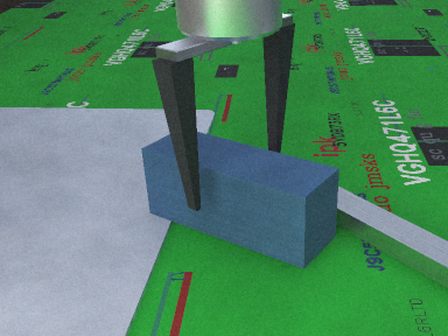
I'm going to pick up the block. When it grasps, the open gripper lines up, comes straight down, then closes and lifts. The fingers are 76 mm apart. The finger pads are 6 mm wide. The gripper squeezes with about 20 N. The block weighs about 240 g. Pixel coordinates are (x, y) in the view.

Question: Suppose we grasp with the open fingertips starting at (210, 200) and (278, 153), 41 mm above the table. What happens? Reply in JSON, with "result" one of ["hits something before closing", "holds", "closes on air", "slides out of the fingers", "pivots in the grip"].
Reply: {"result": "holds"}
